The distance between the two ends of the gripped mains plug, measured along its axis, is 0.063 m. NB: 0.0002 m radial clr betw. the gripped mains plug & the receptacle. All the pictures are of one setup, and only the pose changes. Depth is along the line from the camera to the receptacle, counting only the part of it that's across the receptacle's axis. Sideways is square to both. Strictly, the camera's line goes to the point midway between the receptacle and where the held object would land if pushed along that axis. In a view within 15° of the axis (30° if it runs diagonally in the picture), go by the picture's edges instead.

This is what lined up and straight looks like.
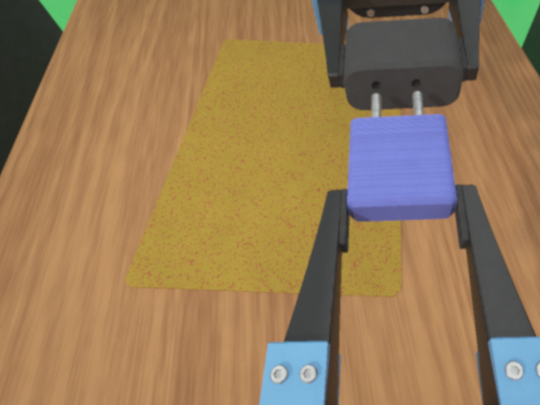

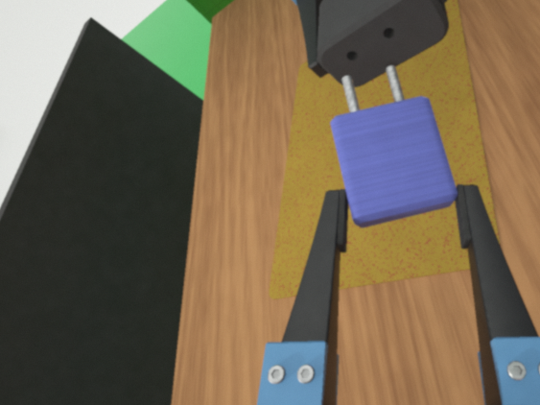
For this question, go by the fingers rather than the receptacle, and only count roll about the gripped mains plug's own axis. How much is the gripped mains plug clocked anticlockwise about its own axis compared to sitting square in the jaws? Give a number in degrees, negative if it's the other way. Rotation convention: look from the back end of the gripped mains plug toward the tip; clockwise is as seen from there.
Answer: -2
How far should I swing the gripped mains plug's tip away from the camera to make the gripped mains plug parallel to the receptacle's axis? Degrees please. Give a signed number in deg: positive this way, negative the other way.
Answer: 14
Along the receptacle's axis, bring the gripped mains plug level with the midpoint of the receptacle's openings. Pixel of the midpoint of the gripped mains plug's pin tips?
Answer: (367, 55)

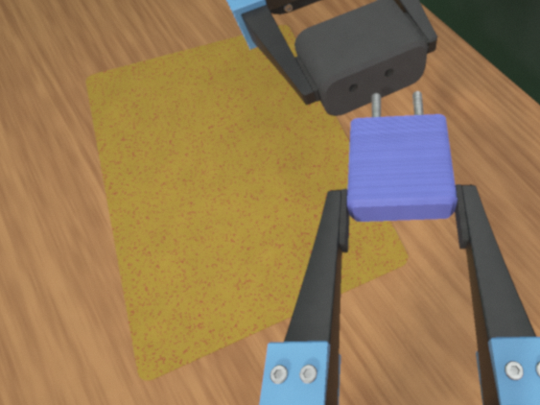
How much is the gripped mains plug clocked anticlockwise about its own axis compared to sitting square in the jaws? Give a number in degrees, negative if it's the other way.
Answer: 0
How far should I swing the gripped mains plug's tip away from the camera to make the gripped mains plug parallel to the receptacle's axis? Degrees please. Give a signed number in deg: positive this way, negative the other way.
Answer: -18
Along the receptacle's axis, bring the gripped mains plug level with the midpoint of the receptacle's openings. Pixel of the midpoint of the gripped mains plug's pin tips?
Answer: (383, 75)

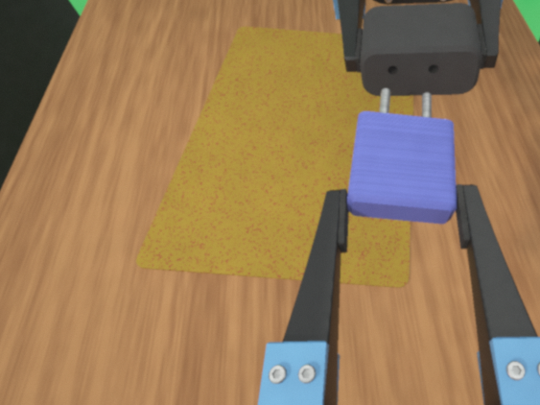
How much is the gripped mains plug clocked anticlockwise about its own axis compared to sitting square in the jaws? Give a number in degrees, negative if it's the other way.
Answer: -7
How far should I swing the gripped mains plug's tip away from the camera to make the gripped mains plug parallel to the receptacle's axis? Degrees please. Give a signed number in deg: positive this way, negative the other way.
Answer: 0
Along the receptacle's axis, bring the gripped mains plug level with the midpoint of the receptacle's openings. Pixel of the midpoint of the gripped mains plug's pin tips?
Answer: (406, 75)

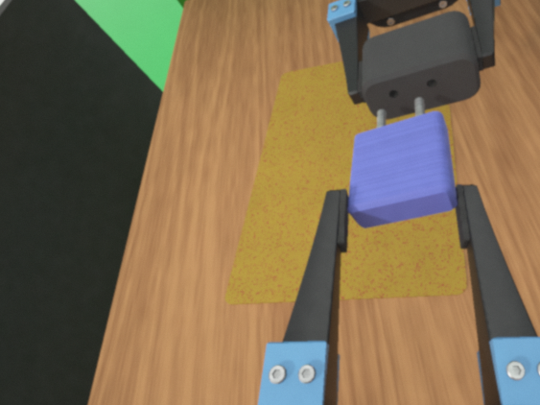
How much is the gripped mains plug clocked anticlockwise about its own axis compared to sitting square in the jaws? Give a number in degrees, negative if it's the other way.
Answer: 19
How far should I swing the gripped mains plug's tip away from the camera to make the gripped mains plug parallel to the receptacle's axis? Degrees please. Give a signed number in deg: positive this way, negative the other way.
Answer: -7
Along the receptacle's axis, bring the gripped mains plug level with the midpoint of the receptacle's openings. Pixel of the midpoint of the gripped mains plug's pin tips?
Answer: (399, 94)

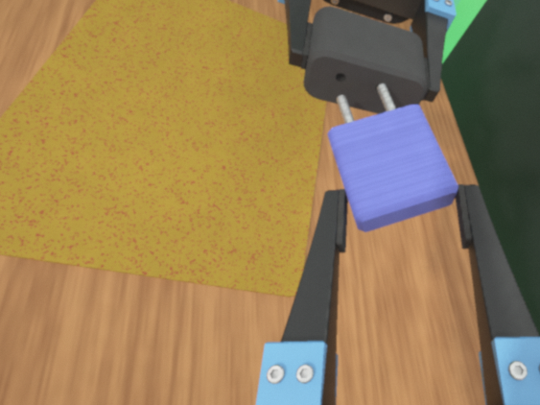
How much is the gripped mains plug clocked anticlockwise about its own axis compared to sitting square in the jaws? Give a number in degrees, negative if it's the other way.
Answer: -1
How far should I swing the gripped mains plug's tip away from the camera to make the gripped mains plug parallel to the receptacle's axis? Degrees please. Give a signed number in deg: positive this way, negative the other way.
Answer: 3
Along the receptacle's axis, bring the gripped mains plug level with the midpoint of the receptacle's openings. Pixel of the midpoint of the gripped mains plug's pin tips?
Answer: (361, 83)

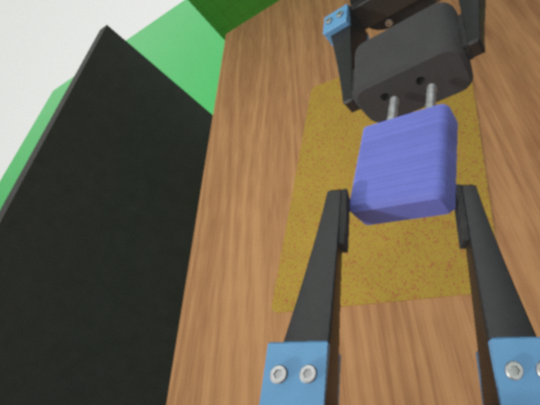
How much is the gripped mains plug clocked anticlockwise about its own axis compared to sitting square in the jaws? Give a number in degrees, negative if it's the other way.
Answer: 27
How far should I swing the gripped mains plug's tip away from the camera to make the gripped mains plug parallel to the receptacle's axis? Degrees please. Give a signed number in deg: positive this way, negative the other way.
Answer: 1
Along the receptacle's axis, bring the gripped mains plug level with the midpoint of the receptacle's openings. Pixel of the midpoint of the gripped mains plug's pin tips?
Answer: (412, 83)
